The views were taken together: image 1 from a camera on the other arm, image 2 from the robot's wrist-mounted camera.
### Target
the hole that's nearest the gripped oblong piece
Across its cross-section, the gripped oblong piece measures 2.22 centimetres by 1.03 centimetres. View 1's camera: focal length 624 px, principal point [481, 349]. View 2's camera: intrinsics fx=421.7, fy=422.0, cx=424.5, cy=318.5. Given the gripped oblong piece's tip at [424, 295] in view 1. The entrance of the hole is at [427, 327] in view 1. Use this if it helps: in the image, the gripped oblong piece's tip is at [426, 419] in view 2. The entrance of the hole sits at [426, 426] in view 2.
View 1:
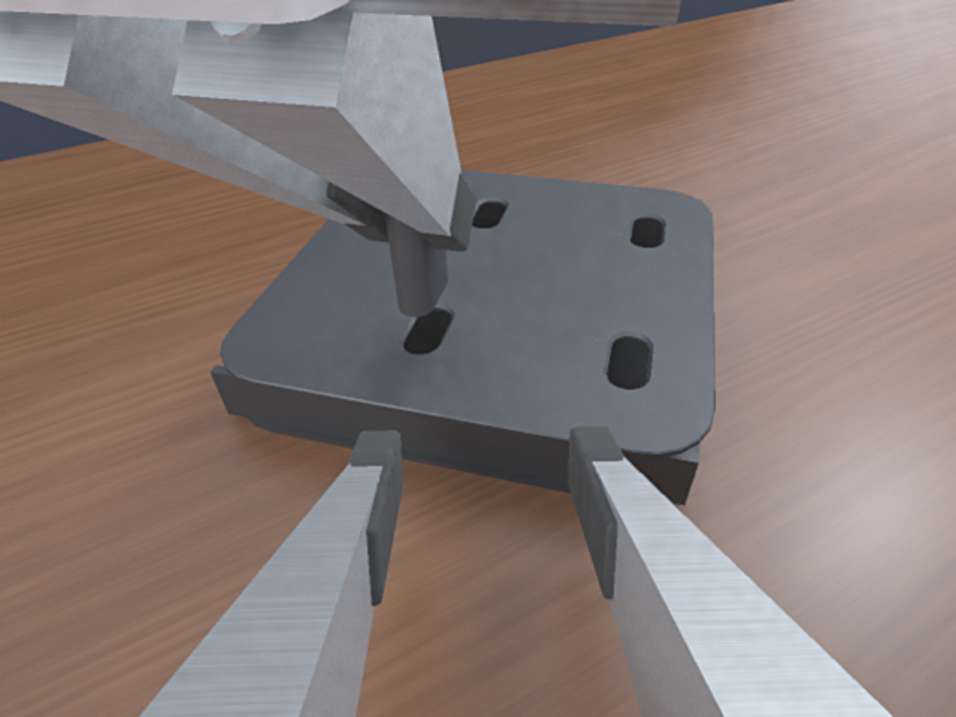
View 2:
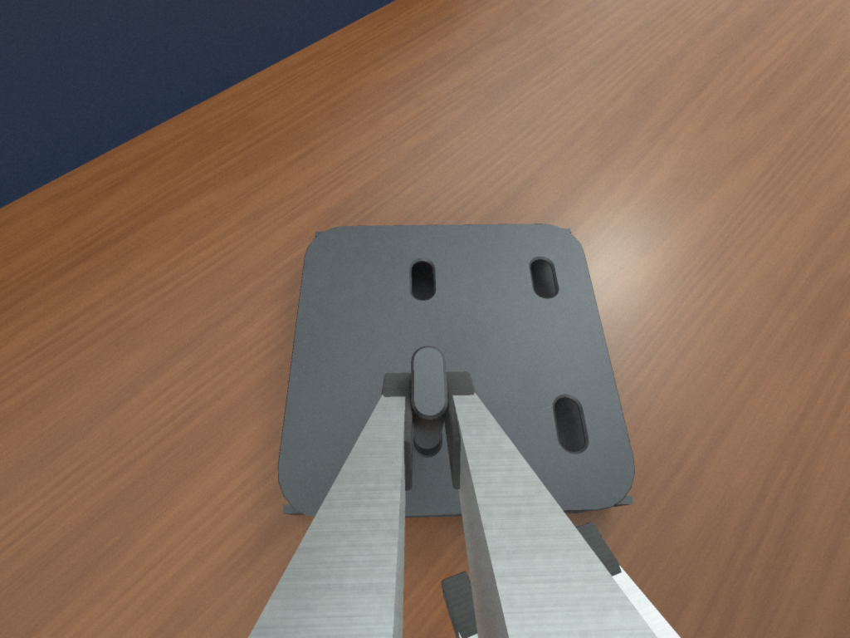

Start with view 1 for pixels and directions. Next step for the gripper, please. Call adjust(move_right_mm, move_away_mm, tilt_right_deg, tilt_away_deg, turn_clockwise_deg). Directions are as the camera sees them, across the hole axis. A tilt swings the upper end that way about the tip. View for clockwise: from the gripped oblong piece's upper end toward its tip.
adjust(0.0, 0.1, 0, 0, 0)
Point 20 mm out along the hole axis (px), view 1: [421, 272]
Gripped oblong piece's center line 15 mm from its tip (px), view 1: [419, 250]
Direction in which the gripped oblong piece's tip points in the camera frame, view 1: [0.03, 0.75, 0.66]
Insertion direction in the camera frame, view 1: [0.03, 0.75, 0.66]
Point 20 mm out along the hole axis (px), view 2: [427, 413]
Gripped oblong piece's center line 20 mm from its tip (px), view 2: [427, 404]
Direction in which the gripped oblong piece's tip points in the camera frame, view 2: [-0.01, 0.46, 0.89]
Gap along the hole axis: 12.0 mm
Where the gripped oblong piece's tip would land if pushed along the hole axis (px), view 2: [426, 426]
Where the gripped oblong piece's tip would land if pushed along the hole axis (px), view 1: [427, 327]
